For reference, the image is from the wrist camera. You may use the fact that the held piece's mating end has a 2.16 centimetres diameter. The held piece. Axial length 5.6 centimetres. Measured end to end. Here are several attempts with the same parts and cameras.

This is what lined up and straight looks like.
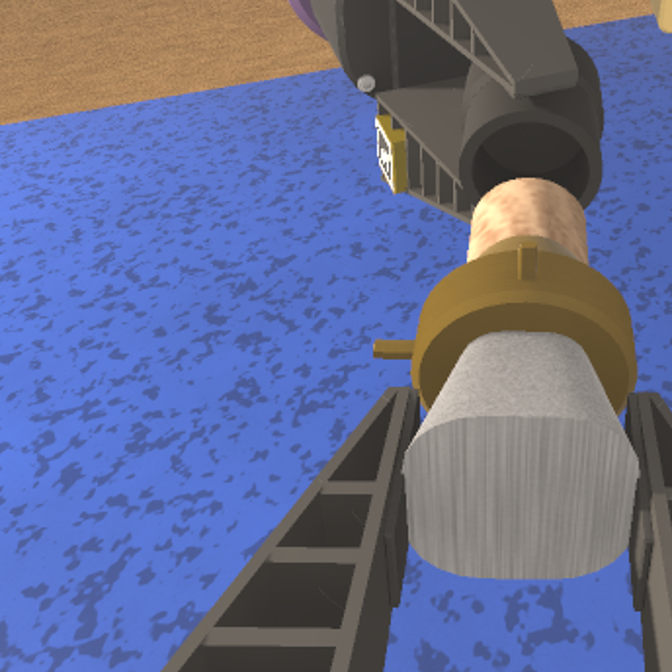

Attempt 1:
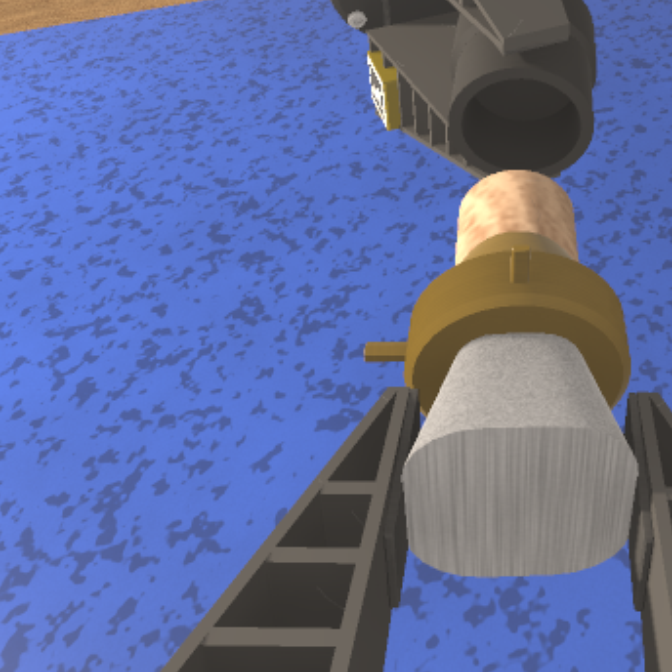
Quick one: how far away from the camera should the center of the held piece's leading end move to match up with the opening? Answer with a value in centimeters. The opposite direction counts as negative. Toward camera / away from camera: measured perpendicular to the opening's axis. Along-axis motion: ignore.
-0.5
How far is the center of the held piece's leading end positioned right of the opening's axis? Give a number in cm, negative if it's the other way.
0.0
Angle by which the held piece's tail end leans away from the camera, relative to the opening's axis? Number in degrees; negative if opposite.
-4.6
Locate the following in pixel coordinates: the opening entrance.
(521, 126)
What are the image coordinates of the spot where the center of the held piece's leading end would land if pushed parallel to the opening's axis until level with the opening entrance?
(519, 144)
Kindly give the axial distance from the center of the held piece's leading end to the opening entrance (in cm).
1.9 cm

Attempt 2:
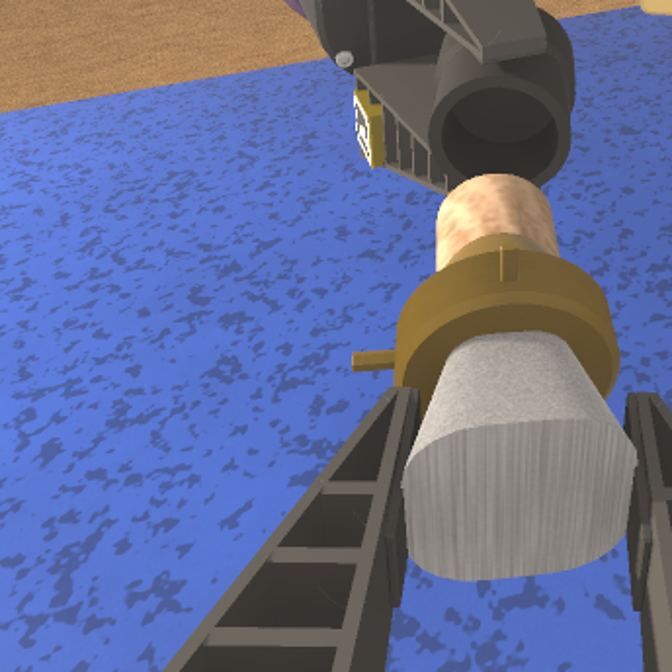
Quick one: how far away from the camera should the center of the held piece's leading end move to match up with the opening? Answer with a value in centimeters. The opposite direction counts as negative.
-0.4
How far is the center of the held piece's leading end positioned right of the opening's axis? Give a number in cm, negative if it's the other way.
0.0
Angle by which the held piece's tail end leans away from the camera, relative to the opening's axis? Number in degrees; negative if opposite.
1.2
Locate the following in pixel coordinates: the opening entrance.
(499, 138)
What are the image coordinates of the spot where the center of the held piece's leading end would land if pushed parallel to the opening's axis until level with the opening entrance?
(500, 155)
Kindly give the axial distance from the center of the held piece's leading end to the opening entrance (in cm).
2.0 cm

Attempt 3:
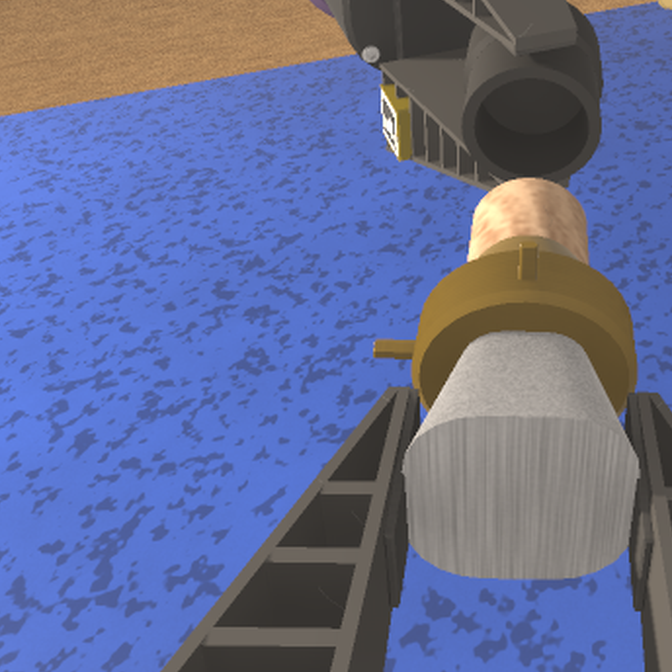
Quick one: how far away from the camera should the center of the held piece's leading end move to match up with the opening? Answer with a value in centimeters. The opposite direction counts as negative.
-0.6
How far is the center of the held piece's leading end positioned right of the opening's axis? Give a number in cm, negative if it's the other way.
0.0
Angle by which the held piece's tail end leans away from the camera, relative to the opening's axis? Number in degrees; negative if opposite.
0.0
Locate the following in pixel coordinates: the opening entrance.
(531, 128)
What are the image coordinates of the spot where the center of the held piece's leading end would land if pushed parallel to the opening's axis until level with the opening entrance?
(532, 150)
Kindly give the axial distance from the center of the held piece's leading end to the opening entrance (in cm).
2.4 cm

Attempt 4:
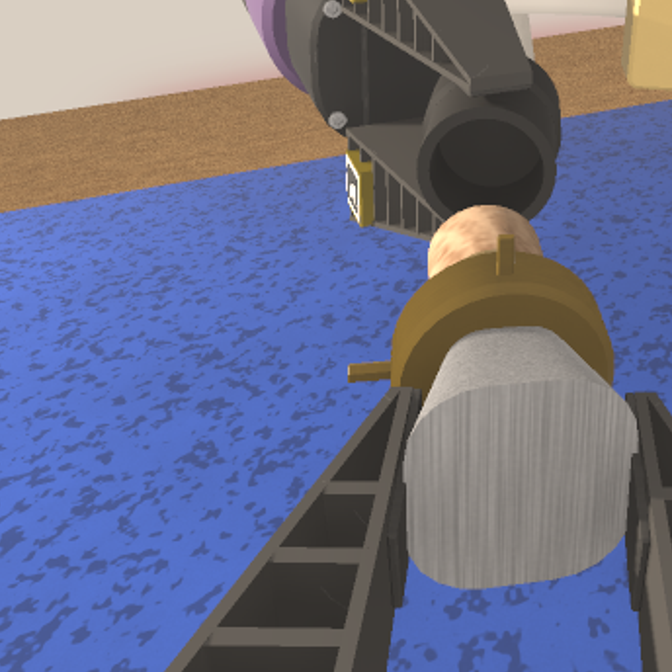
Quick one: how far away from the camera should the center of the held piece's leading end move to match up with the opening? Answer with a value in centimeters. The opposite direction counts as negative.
-0.7
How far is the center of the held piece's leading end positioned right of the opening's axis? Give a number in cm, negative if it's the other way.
0.2
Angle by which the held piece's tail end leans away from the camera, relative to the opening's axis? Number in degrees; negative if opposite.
-1.5
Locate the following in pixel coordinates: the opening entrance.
(486, 171)
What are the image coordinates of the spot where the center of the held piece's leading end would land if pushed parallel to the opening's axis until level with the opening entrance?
(490, 200)
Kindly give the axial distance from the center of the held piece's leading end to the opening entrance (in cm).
2.1 cm

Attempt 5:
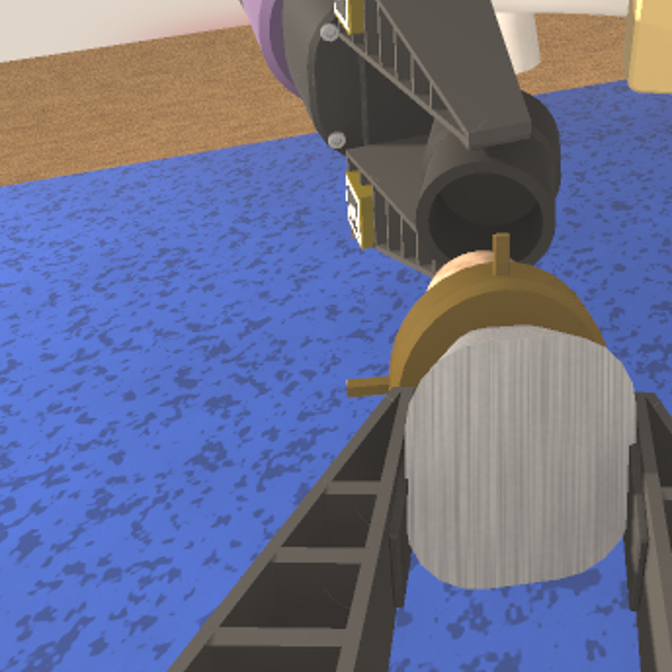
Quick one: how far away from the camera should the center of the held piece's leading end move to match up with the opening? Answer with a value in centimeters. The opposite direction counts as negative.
-0.6
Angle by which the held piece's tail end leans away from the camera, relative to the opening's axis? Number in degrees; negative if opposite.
-20.2
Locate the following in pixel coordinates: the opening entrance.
(485, 222)
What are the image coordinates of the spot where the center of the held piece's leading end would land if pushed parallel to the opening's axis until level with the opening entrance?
(485, 246)
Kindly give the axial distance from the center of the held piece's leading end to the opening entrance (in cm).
1.9 cm

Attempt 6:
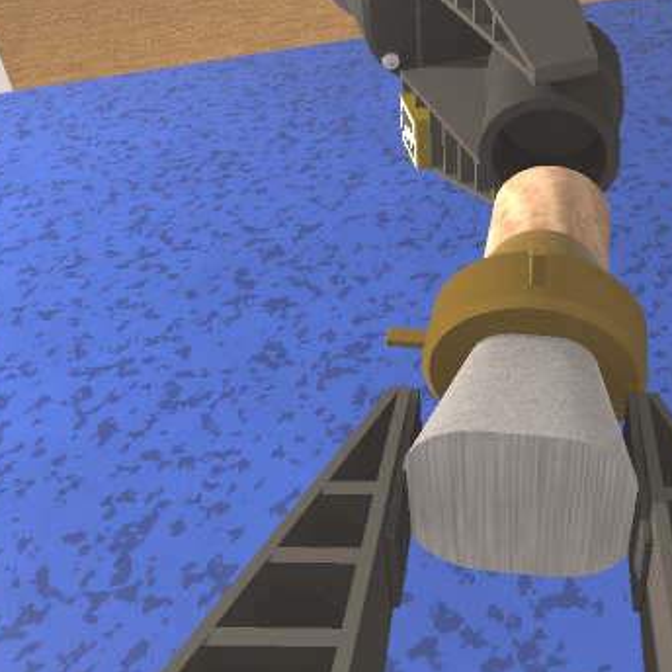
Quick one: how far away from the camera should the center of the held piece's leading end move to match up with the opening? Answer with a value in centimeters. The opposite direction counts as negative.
0.3
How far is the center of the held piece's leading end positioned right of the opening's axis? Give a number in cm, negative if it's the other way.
0.1
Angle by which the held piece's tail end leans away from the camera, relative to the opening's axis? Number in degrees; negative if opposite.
2.6
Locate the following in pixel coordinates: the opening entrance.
(549, 157)
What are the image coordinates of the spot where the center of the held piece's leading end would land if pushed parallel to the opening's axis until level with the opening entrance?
(555, 146)
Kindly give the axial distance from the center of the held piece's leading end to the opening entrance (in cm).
1.9 cm

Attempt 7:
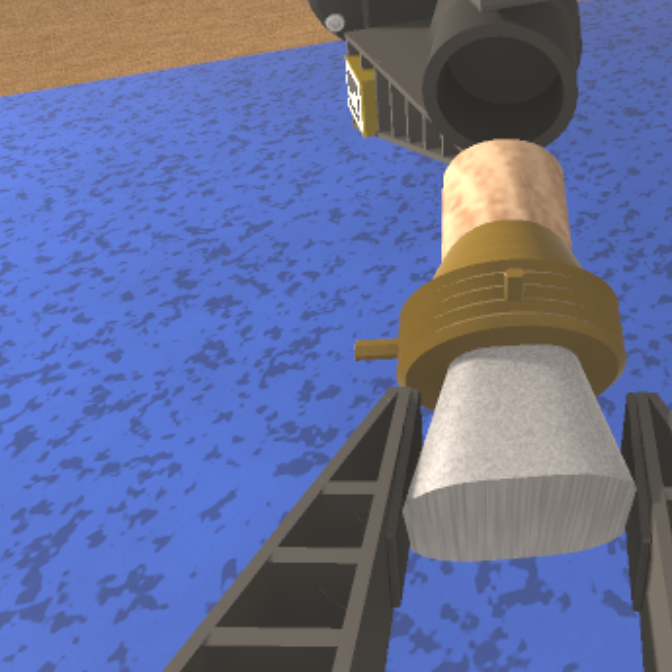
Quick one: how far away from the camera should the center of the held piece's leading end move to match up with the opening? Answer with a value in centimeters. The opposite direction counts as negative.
-0.8
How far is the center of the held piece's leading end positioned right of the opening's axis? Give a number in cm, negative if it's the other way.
0.2
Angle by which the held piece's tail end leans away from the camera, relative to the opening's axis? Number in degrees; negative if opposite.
16.6
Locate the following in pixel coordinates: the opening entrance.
(500, 93)
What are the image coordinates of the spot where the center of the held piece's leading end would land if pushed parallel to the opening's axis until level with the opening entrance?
(507, 131)
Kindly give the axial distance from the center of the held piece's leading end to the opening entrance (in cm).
1.5 cm
